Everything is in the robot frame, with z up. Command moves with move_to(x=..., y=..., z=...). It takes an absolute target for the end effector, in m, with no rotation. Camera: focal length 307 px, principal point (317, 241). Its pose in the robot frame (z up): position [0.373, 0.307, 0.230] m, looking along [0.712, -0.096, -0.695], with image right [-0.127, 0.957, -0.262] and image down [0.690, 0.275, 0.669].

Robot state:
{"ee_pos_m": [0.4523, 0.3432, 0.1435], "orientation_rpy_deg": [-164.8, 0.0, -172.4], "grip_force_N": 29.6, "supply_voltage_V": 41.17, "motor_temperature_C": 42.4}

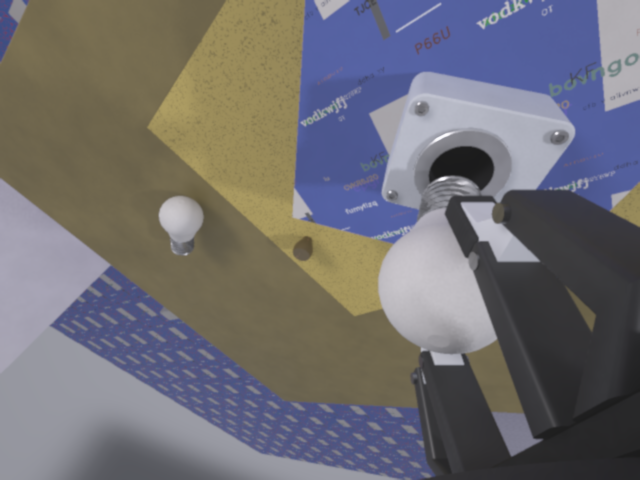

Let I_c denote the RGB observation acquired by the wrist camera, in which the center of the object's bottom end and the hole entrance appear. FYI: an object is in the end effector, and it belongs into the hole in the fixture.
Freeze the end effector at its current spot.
move_to(x=0.4523, y=0.3432, z=0.1435)
